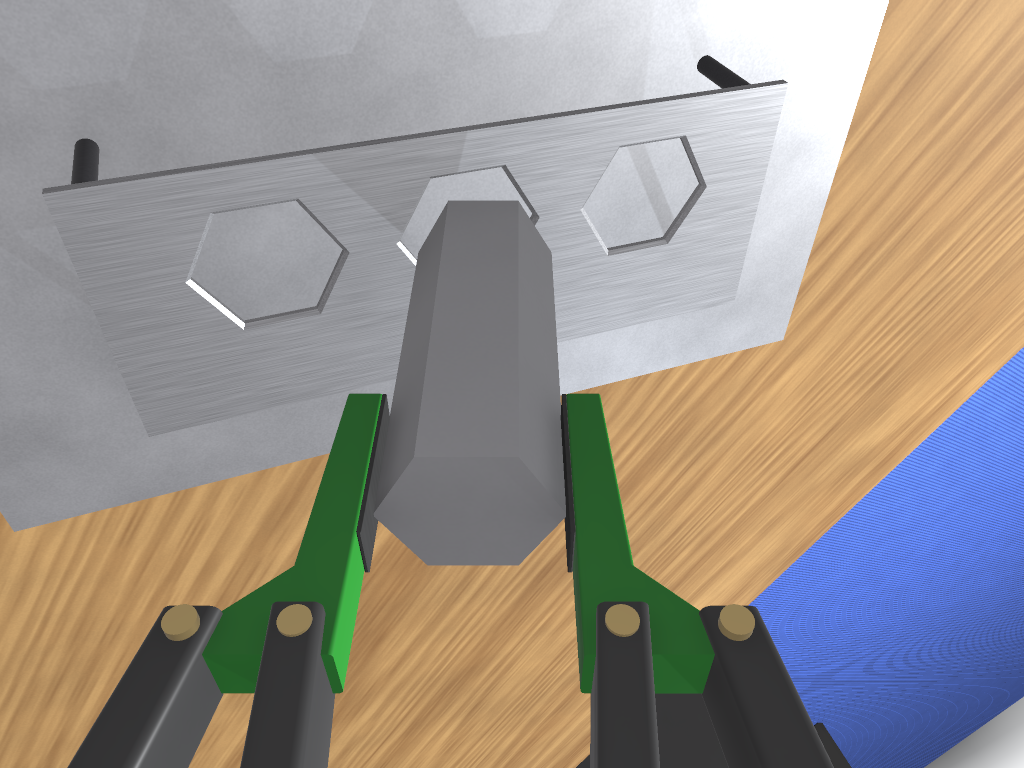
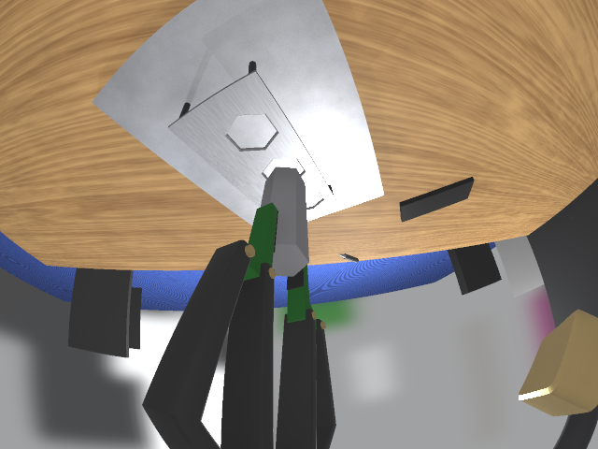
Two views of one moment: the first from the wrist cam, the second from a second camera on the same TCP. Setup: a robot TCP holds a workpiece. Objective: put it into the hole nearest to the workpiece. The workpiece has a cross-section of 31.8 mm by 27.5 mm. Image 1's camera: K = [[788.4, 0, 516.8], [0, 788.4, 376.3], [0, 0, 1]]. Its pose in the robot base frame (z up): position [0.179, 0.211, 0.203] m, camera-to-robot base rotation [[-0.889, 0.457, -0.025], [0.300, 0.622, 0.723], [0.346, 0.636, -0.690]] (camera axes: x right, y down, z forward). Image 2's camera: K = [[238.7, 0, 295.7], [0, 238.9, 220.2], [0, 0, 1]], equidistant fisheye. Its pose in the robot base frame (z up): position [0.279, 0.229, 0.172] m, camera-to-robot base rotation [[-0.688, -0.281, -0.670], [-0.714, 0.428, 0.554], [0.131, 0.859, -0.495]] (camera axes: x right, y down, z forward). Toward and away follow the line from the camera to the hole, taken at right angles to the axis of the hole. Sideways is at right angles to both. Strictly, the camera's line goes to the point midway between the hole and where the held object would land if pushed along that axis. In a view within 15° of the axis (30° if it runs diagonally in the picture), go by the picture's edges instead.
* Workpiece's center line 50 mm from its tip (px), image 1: (476, 393)
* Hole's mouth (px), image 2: (283, 172)
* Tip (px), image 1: (485, 252)
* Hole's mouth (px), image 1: (469, 230)

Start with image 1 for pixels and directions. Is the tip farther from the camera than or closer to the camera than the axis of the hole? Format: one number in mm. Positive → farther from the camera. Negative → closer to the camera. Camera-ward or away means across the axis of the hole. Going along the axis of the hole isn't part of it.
0.3
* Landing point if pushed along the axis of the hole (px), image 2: (283, 173)
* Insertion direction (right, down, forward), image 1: [-0.35, -0.64, 0.69]

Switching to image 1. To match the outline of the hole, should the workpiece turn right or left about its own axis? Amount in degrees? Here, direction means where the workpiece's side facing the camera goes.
Right, 1 degree
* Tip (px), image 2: (285, 182)
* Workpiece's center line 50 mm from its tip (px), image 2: (282, 225)

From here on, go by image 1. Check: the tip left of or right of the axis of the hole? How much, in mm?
Right, 0.4 mm

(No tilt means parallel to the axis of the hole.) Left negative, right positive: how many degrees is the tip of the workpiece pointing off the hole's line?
18°

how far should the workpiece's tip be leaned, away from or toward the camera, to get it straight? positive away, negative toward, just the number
-10°

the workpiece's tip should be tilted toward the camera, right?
yes
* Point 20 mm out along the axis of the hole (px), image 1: (496, 274)
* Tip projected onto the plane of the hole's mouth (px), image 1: (471, 230)
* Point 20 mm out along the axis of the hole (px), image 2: (286, 191)
